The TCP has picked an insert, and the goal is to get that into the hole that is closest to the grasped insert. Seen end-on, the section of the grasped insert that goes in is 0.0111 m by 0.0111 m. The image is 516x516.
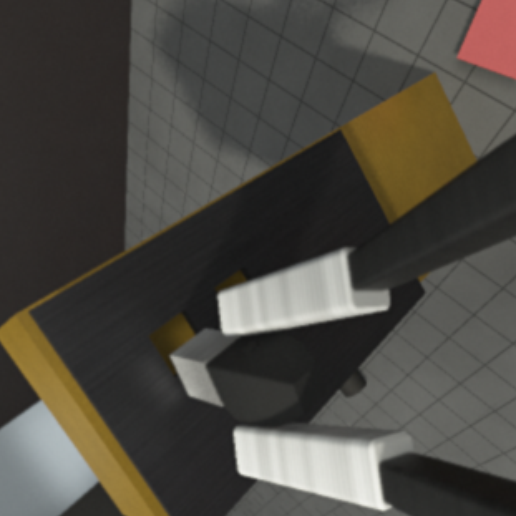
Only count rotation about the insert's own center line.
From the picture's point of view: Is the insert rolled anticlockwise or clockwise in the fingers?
Anticlockwise
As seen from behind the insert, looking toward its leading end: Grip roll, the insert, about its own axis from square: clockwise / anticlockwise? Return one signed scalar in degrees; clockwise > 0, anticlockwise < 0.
-29.3
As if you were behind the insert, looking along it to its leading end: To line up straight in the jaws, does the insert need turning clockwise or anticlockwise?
Clockwise
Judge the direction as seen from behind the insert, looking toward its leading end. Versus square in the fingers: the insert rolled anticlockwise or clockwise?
Anticlockwise
